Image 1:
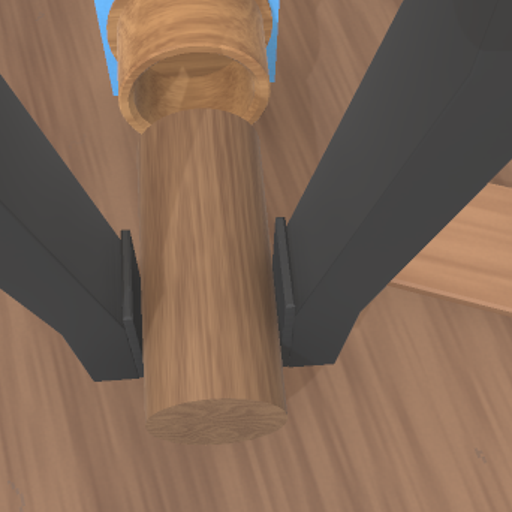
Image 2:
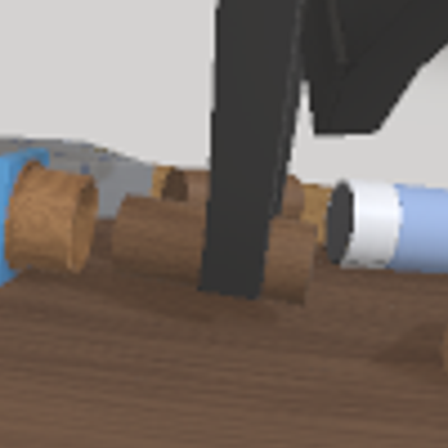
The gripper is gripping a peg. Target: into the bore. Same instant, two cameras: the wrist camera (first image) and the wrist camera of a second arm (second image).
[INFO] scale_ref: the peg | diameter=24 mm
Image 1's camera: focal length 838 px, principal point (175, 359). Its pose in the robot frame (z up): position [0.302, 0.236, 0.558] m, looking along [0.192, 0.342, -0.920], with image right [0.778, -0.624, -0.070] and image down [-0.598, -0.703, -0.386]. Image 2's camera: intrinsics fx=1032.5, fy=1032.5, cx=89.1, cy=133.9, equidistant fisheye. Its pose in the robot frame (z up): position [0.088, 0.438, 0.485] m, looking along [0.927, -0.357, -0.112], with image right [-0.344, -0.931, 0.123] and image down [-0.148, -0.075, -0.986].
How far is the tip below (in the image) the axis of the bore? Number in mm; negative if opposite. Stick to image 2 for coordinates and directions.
0.1
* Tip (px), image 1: (198, 149)
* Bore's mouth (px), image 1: (194, 100)
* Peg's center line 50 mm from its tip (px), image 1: (214, 388)
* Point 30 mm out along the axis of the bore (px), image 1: (204, 229)
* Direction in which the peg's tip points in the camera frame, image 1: [-0.04, -0.92, 0.39]
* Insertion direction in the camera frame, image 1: [-0.05, -0.92, 0.39]
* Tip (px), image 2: (122, 233)
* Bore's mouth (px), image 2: (83, 226)
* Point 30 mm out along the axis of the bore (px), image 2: (182, 243)
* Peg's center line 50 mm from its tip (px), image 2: (290, 261)
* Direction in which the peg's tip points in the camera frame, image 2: [-0.95, -0.14, 0.26]
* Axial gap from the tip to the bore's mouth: 11.9 mm
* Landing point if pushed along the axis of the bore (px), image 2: (83, 226)
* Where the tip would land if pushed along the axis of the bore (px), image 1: (194, 100)

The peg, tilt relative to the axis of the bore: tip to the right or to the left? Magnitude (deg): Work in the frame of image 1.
0 deg

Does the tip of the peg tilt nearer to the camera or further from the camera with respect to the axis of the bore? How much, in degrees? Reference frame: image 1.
0 deg

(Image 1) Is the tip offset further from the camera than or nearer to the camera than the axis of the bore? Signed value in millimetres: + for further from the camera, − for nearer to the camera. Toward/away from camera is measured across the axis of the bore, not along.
0.1
